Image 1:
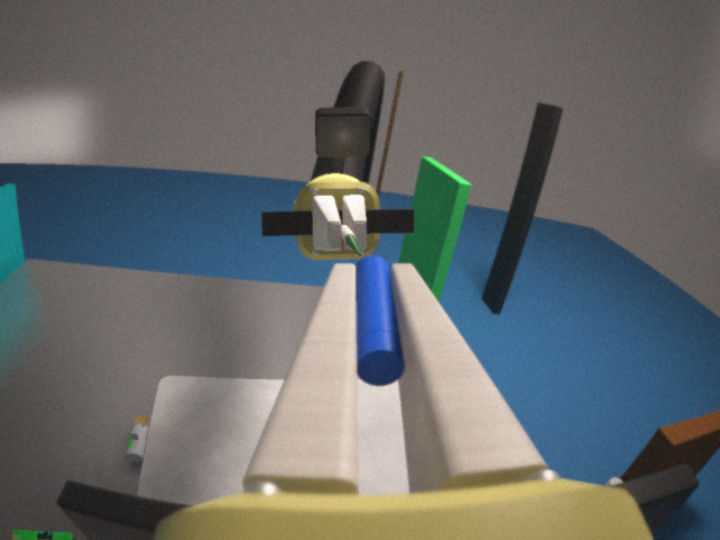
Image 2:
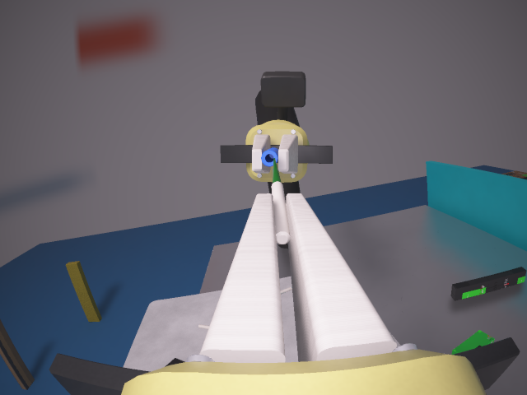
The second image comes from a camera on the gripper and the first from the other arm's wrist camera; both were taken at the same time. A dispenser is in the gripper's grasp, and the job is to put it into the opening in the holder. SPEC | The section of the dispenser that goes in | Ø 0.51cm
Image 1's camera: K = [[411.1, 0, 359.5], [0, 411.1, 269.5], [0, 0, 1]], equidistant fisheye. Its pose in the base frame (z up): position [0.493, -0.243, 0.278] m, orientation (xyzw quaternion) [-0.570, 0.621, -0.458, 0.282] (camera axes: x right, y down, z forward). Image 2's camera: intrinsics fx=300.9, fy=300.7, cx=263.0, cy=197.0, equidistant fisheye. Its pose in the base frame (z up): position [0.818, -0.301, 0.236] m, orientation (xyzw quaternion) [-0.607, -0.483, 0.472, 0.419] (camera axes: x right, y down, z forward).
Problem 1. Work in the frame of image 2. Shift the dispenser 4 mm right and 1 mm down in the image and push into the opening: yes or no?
No. That move goes the wrong way. Swing the dispenser's rear end 5 deg left and 16 deg up in the image, pivoting on its tip. Move the dispenser 4 mm left and 1 mm down in the image. Then push it straight in.
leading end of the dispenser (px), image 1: (359, 254)
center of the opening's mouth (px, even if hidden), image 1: (372, 270)
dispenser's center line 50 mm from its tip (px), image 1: (349, 238)
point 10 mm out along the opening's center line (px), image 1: (370, 257)
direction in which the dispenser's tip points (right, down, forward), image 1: [0.10, 0.20, -0.98]
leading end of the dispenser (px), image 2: (274, 158)
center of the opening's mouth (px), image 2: (269, 158)
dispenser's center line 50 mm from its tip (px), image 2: (277, 192)
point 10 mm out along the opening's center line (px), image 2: (268, 159)
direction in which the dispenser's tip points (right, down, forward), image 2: [0.00, -0.45, 0.89]
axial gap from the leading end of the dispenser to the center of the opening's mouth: 11 mm
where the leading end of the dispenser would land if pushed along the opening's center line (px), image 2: (275, 157)
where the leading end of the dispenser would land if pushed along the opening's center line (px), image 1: (360, 268)
